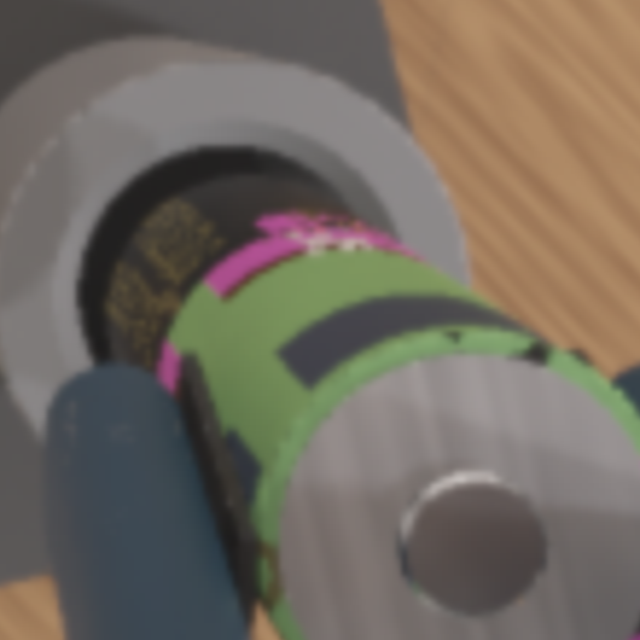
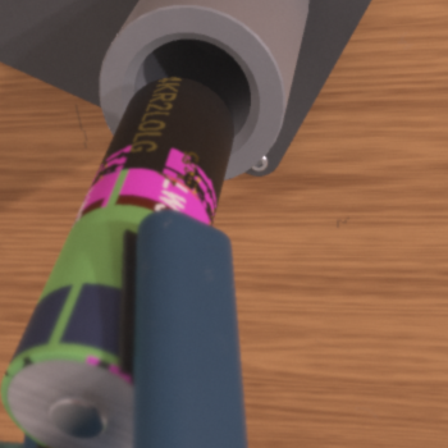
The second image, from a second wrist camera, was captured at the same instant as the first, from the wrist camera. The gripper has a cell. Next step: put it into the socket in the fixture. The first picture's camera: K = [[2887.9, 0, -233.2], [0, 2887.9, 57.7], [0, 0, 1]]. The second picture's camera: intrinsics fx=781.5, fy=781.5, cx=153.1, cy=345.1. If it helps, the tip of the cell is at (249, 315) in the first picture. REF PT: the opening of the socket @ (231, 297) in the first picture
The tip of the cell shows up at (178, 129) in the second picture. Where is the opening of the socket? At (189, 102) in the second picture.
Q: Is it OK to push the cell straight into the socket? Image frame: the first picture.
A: Yes. It's lined up and straight, so push it straight in.
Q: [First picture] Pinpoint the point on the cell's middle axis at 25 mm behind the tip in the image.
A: (308, 377)
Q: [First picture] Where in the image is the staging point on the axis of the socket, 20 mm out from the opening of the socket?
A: (274, 331)
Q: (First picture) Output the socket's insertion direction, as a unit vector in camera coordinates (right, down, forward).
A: [0.01, -0.04, 1.00]
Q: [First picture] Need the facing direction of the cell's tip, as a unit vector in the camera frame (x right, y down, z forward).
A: [0.01, -0.07, 1.00]
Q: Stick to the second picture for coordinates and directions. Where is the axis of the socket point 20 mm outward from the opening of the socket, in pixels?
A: (167, 154)
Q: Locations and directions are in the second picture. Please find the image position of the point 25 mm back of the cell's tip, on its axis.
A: (151, 206)
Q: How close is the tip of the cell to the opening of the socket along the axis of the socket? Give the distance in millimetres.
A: 10.4 mm
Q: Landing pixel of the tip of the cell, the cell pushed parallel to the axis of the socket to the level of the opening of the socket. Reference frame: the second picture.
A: (189, 103)
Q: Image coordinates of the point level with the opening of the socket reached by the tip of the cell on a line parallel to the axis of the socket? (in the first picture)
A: (228, 299)
